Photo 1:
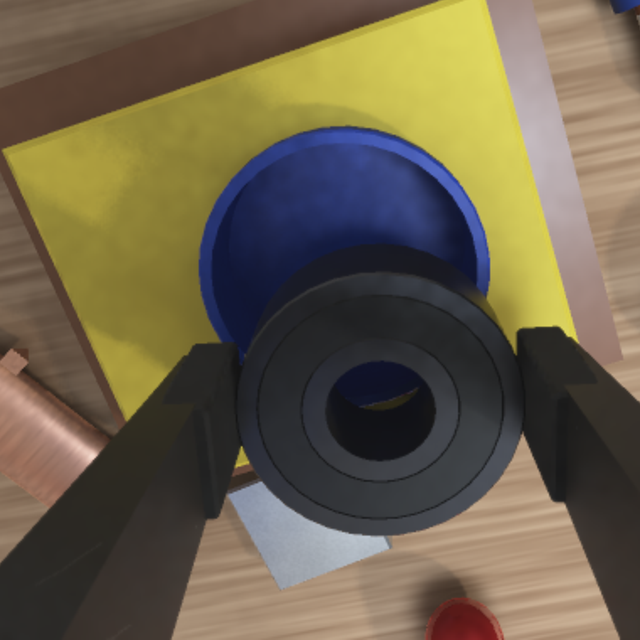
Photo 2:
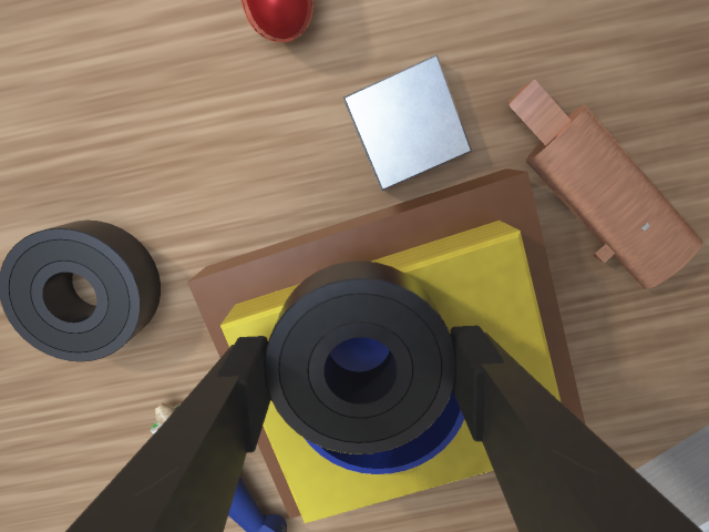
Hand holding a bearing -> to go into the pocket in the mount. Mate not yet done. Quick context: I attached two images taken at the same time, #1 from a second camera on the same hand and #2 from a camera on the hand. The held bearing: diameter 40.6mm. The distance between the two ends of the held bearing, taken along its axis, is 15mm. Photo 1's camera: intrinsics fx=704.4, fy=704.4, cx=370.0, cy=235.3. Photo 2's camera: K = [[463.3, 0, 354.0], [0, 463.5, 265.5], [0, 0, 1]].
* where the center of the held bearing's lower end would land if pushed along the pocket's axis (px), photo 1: [378, 365]
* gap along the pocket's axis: 0.000 m
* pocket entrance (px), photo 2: [380, 398]

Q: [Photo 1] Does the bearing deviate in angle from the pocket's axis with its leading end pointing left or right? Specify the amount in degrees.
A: 0°
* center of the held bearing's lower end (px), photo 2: [359, 342]
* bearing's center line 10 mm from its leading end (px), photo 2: [360, 361]
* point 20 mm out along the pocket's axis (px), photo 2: [386, 448]
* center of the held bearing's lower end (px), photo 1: [378, 366]

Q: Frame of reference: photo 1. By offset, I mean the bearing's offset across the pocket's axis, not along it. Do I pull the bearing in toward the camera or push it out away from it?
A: Pull it in toward the camera, 15 mm.

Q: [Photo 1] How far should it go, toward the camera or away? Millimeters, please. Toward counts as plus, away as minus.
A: +15 mm
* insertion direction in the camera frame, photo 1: [-0.01, -0.25, 0.97]
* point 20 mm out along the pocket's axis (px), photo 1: [340, 324]
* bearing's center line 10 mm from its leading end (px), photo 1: [379, 395]
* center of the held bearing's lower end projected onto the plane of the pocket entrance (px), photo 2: [359, 342]
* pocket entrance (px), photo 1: [344, 276]

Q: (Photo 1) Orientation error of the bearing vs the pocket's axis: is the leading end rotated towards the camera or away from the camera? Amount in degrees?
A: 0°

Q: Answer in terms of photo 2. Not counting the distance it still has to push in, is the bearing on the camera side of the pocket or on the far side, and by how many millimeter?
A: On the camera side, 15 mm.

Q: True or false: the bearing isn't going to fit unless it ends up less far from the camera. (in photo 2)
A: False
